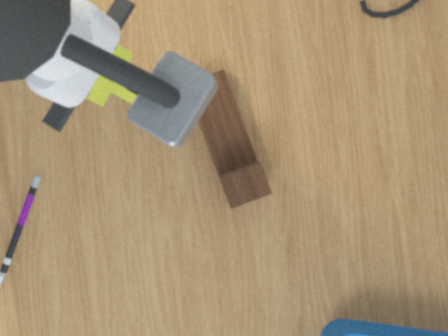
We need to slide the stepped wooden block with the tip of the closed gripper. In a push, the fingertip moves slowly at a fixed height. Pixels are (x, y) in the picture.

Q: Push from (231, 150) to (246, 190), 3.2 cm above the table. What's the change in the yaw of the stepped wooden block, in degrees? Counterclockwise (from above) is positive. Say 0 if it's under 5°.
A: 0
